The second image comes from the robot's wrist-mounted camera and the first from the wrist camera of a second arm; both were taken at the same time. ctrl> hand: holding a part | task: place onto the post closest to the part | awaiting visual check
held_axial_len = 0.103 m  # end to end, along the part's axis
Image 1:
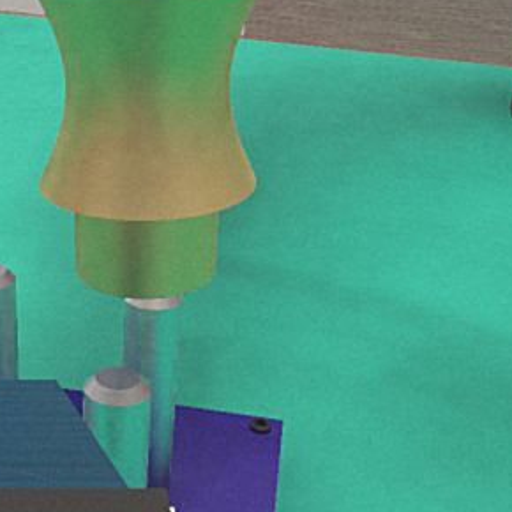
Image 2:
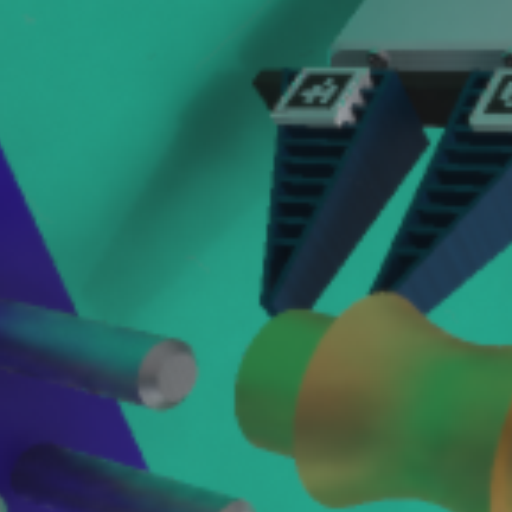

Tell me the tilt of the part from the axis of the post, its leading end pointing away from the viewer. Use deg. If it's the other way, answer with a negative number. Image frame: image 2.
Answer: -1
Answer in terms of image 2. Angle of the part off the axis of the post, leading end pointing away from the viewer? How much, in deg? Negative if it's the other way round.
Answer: -1
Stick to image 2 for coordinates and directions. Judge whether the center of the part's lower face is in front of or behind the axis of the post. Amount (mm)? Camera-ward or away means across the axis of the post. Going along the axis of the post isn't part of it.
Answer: in front, 2.1 mm
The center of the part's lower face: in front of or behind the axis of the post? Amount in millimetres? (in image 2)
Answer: in front, 2.1 mm
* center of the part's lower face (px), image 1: (144, 268)
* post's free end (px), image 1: (117, 377)
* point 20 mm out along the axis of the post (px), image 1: (120, 274)
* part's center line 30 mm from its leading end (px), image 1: (146, 80)
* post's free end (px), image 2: (177, 377)
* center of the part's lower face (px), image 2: (286, 379)
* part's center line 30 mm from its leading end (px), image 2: (456, 423)
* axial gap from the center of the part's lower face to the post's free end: 22.0 mm
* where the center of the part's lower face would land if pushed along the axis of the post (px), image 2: (175, 352)
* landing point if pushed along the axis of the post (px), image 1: (139, 384)
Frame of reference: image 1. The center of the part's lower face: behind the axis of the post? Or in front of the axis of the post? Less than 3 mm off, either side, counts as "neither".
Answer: neither
